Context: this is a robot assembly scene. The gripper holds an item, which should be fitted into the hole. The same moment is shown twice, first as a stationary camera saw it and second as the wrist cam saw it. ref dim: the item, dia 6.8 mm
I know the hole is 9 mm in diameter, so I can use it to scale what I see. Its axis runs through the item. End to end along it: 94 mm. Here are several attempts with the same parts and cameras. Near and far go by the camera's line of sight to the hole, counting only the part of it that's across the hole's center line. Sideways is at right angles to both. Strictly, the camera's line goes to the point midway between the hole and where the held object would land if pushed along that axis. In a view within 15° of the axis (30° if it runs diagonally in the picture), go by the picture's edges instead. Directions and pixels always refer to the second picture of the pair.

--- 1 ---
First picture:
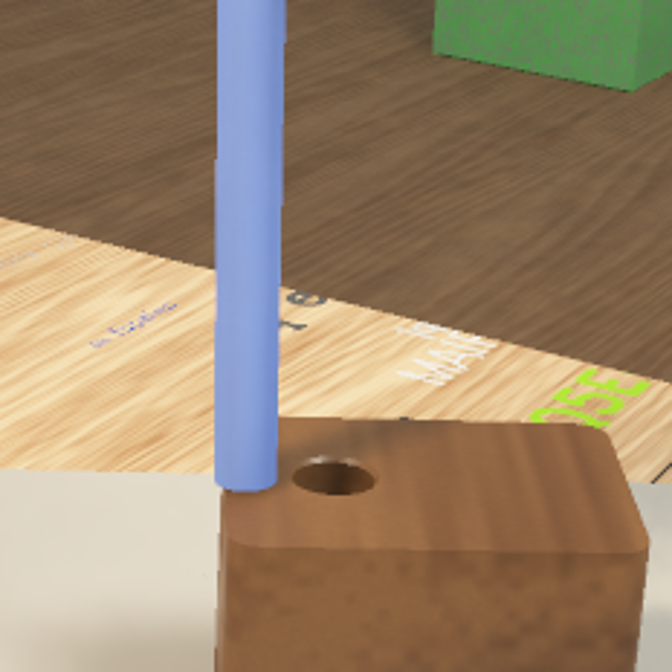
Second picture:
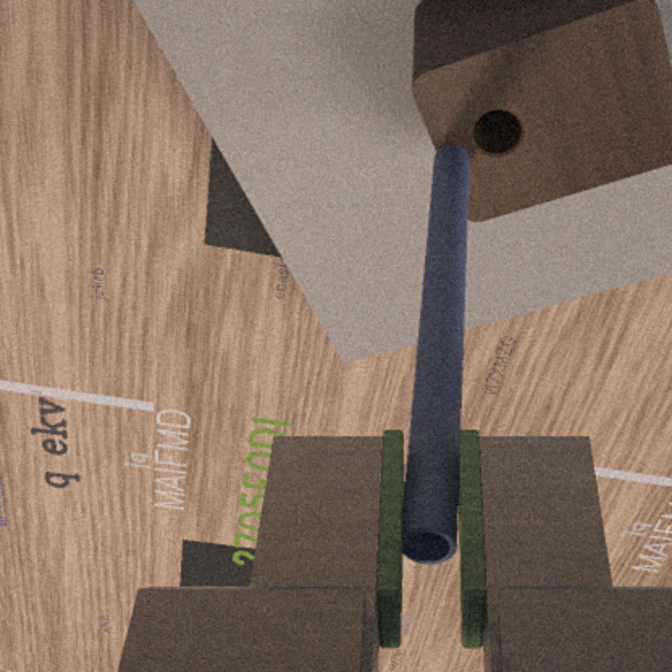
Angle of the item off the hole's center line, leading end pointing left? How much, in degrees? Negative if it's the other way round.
-2
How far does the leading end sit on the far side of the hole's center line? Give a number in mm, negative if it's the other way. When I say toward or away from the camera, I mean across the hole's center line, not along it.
4.9
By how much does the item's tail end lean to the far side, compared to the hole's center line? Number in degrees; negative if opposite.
-3
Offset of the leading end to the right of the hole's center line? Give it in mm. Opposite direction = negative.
-8.7
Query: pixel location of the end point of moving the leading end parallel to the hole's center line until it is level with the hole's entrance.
(451, 160)
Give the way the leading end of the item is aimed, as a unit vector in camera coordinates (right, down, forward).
[0.05, -0.65, 0.76]

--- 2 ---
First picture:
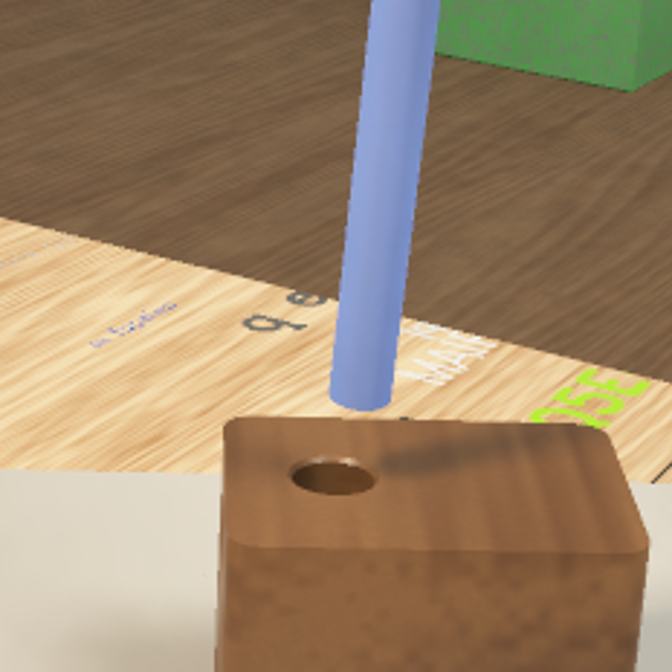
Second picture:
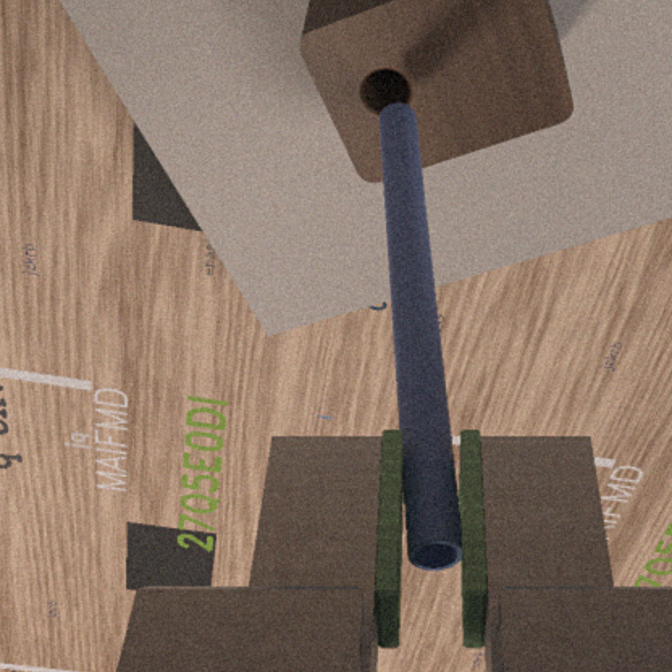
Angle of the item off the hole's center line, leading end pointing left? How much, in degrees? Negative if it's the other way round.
4
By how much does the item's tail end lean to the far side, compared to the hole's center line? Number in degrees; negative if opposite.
4
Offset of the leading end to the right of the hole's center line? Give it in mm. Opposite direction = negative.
2.4
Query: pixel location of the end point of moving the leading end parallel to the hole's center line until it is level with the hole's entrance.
(398, 93)
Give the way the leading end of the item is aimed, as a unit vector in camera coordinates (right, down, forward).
[-0.07, -0.73, 0.68]

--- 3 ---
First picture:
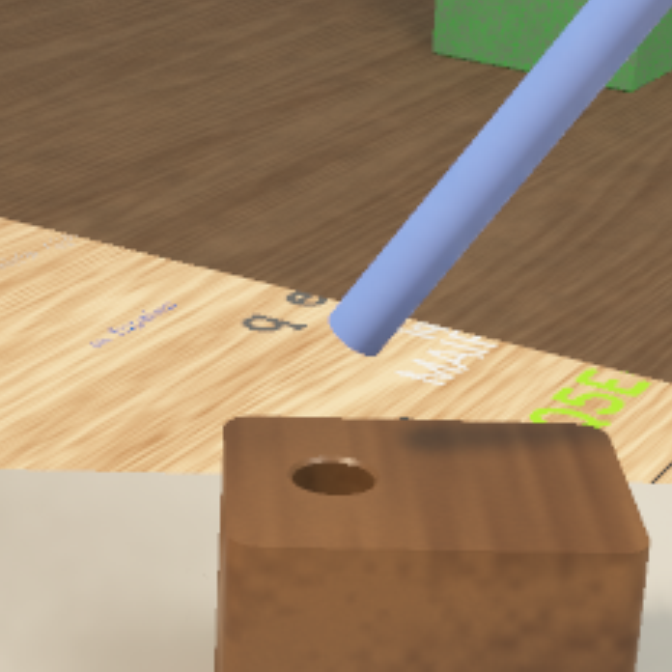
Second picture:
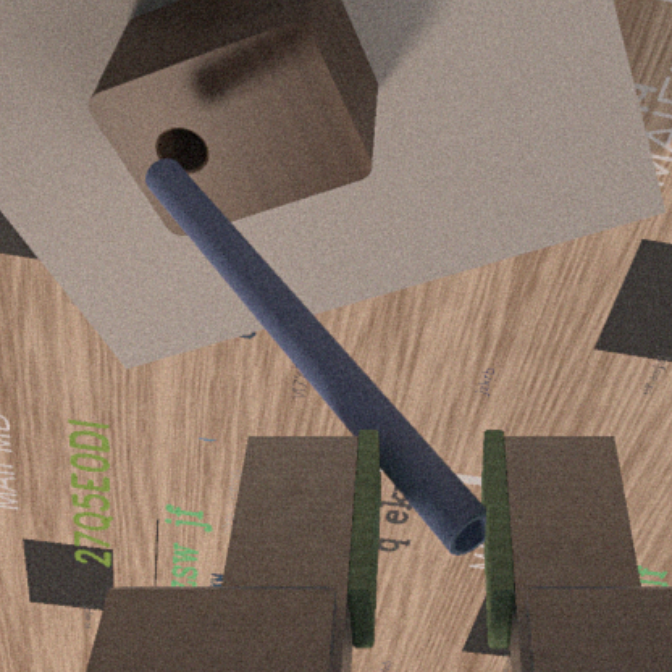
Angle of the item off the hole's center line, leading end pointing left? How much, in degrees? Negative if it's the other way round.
30
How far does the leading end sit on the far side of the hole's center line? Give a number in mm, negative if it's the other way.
-3.8
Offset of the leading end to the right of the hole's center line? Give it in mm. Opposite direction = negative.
-1.6
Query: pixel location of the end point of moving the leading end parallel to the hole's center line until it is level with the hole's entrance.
(179, 131)
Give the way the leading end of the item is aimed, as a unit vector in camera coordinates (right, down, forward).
[-0.55, -0.58, 0.60]

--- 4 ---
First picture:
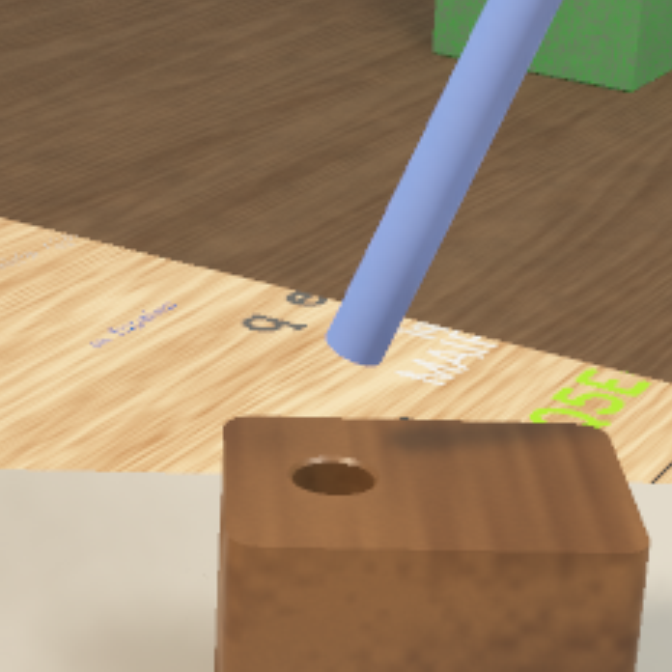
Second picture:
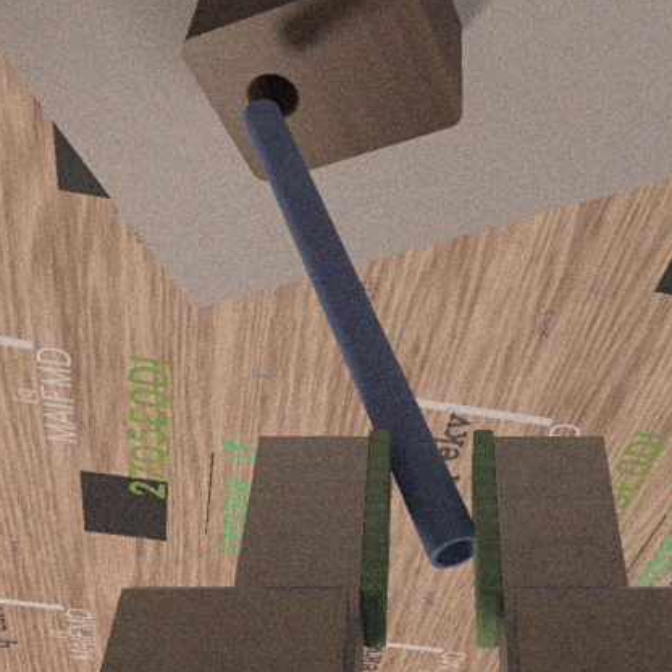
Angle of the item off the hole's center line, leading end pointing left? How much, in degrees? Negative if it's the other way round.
21
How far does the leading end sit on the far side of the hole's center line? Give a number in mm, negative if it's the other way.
-4.5
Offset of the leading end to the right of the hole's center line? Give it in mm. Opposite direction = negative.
-1.2
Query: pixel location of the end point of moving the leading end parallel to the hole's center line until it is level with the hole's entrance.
(271, 74)
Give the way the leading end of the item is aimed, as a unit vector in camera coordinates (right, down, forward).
[-0.35, -0.71, 0.61]

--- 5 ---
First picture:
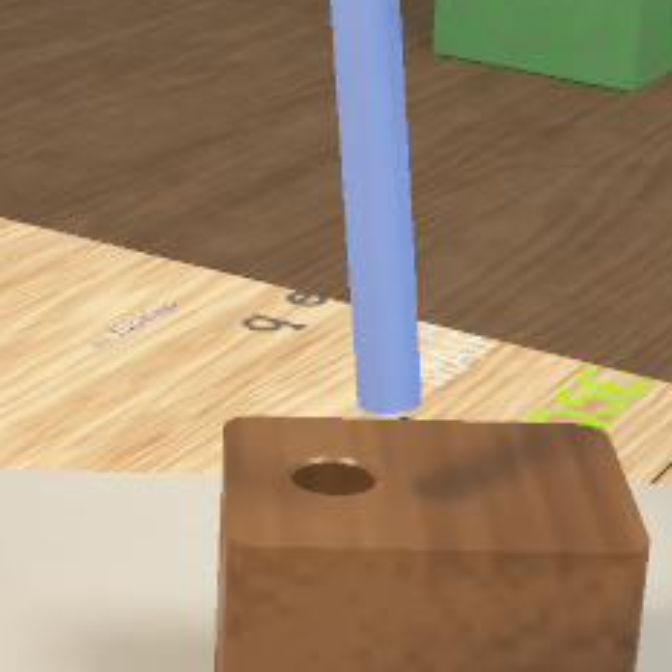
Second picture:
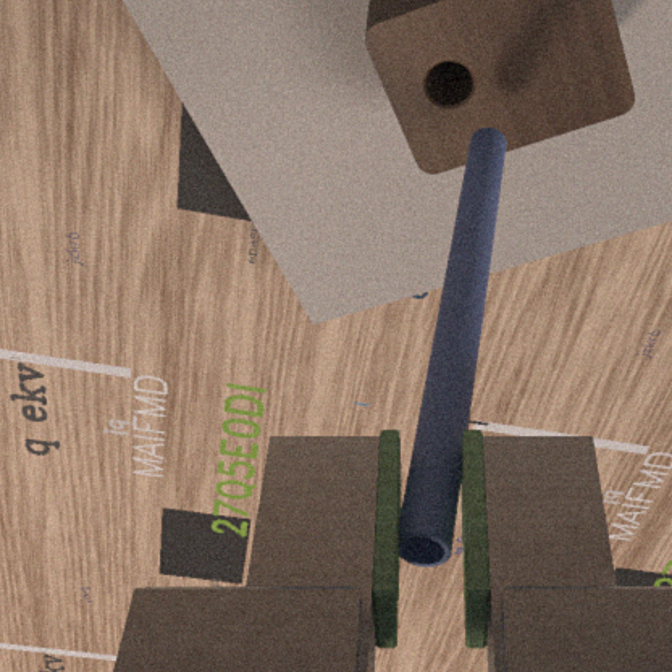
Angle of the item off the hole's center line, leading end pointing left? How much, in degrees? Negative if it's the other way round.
-7
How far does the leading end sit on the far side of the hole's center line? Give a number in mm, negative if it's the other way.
6.0
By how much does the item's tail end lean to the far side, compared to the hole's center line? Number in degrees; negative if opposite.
-1
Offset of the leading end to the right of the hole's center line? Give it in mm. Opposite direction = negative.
6.7
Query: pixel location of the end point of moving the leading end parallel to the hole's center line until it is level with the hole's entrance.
(485, 111)
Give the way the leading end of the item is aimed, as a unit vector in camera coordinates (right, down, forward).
[0.12, -0.68, 0.72]
